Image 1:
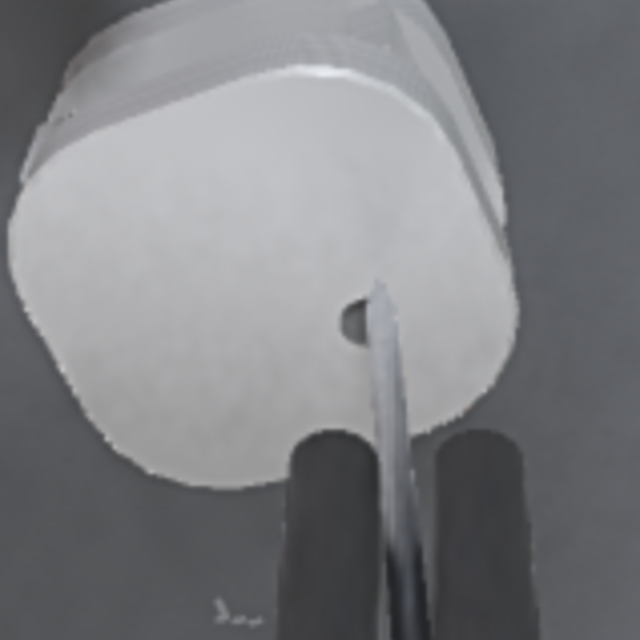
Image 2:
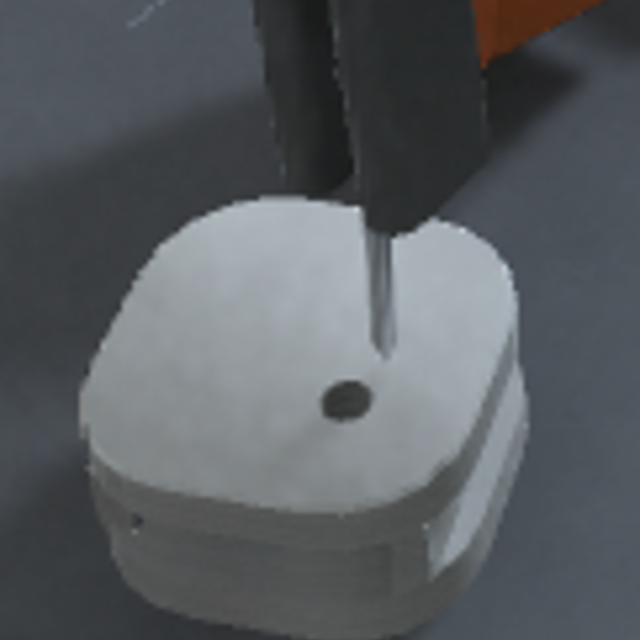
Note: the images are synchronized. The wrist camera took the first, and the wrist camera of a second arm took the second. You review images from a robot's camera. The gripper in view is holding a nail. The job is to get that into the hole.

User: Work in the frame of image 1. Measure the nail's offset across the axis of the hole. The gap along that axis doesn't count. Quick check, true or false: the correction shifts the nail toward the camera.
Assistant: False

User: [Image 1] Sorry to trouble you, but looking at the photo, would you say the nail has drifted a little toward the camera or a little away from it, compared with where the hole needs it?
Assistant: toward

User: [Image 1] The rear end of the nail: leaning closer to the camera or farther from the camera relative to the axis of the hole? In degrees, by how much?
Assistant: 0°

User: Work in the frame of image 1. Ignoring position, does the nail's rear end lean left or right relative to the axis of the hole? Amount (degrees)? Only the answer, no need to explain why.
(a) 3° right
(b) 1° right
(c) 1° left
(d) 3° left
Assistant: a

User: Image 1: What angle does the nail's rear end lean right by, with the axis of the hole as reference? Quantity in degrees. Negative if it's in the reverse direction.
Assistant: 3
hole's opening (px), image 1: (368, 322)
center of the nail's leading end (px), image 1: (378, 279)
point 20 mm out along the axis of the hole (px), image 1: (367, 577)
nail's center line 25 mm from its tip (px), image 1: (408, 608)
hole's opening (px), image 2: (346, 401)
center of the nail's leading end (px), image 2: (386, 364)
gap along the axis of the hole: 0.7 mm
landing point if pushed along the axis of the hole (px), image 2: (387, 370)
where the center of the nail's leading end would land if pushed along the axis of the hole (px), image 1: (377, 272)

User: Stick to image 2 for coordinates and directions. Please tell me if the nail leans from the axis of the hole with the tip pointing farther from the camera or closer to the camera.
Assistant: farther
